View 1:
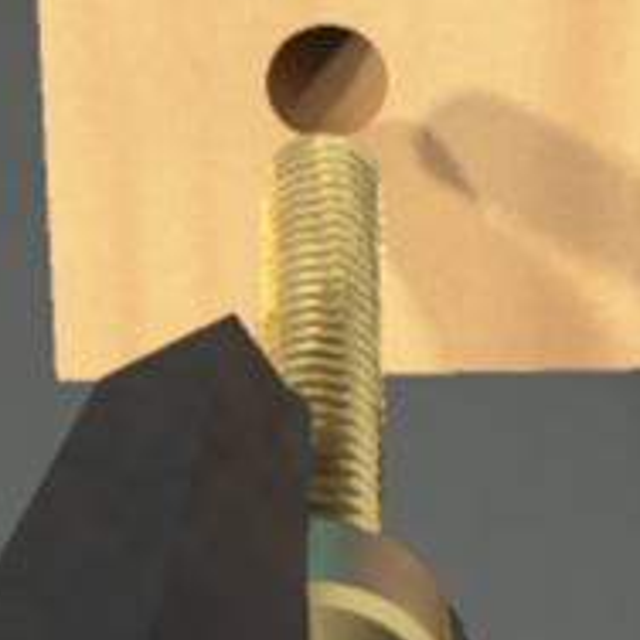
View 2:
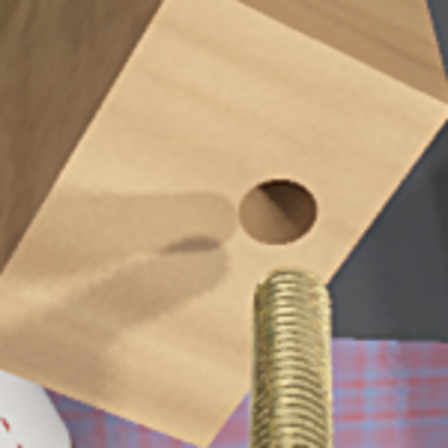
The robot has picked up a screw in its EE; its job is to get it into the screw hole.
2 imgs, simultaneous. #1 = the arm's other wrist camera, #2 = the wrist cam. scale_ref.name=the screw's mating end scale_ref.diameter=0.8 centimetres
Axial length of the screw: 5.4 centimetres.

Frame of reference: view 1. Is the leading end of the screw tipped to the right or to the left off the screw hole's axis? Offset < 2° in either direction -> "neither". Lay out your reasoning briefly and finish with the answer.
Leading end at (322, 181)
30 mm back along its center line: (314, 438)
If it were straight, that would be at (345, 381)
The difference has a component of 37.9 px to the left
At about 17.19 px/mm, that's 37.9 / 17.19 = 2.2 mm
Its back end leans asin(2.2 / 30) = 4° that way, so its leading end points to the right
=> right
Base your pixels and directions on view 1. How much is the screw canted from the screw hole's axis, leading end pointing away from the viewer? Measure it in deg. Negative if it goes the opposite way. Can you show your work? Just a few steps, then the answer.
If it were straight, the screw would be seen about 23° from end-on
It's seen about 30° from end-on
Its back end leans 30 - 23 = 7° away from the viewer, so its leading end points toward the viewer
=> -7
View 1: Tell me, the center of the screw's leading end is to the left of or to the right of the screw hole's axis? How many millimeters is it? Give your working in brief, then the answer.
Leading end at (322, 181), screw hole at (327, 82)
Gap along the axis ≈ 16.9 mm
Pushed straight in, it lands at (312, 90)
Its miss has a component of 15.4 px to the left
Scale that way ≈ 14.0 px/mm
Offset = 15.4 / 14.0 = 1.1 mm
=> left, 1.1 mm
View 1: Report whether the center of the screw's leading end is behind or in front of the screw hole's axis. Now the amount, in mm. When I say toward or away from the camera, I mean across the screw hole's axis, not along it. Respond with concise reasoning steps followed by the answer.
View 1: leading end at (322, 181), screw hole at (327, 82)
View 2: leading end at (290, 297), screw hole at (278, 212)
Let g be the gap along the axis, d the offset away from view 1's camera, and s the offset to the right in view 1
s ≈ -1.1 mm
In view 1 it looks 6.4 mm out along the axis: 0.36 g + 0.93 d + 0.01 s = 6.4
In view 2 it looks 8.8 mm out along the axis: 0.58 g - 0.41 d + 0.71 s = 8.8
Solving: g = 16.8 mm, d = 0.4 mm
=> behind, 0.4 mm
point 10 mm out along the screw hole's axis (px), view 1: (333, 134)
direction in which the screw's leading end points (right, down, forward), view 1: [0.00, -0.60, 0.80]
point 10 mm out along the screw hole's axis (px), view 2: (285, 267)
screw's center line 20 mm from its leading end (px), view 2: (290, 406)
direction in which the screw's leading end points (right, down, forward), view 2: [0.00, -0.59, 0.80]
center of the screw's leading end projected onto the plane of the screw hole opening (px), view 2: (278, 203)
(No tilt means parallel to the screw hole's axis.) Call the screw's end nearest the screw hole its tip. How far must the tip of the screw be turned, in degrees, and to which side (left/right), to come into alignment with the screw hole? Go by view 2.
4 degrees, left
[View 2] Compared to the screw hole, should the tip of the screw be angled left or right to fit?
Left.
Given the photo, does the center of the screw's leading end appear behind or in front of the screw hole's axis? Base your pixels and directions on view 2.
in front
